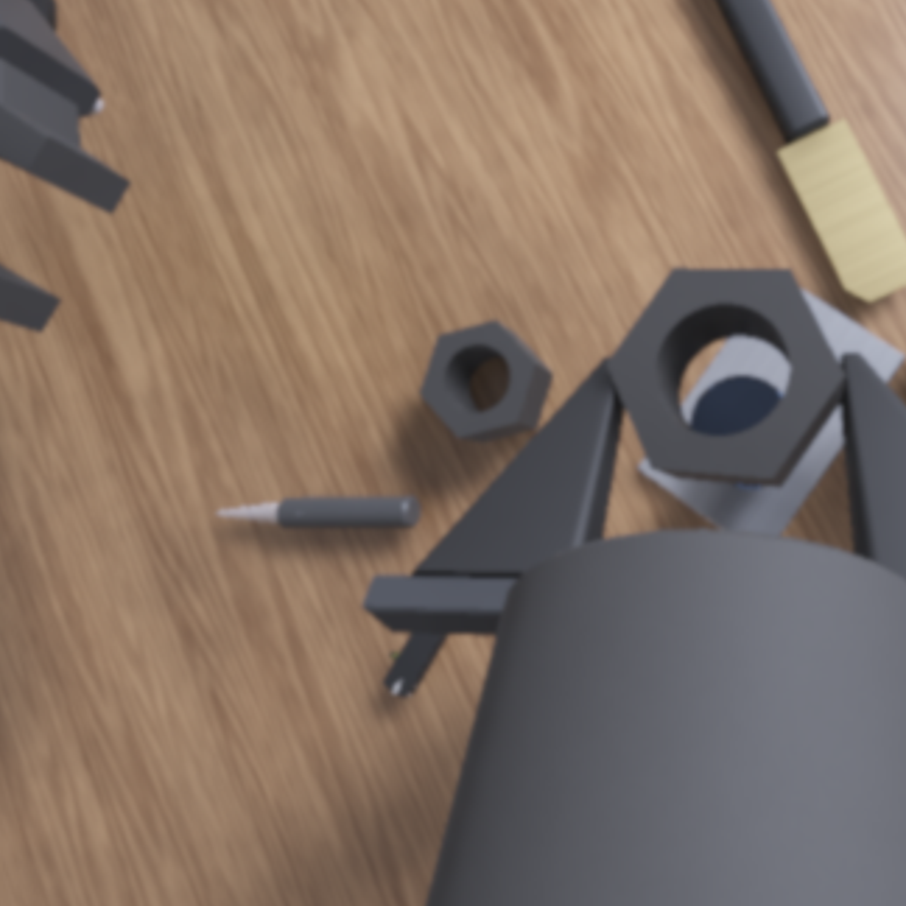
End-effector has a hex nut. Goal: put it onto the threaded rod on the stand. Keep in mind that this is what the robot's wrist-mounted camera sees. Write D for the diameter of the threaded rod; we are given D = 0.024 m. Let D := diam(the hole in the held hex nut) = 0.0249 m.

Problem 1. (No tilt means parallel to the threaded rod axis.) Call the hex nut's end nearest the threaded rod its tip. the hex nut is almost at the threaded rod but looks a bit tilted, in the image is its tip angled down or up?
its tip is angled down.
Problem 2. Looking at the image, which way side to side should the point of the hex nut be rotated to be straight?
Left
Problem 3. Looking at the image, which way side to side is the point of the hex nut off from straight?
Right
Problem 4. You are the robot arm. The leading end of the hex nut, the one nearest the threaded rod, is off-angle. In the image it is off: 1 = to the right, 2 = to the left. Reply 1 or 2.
1
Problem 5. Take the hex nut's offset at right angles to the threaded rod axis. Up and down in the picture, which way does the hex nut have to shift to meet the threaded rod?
Down
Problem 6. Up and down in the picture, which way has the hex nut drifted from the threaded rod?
Up
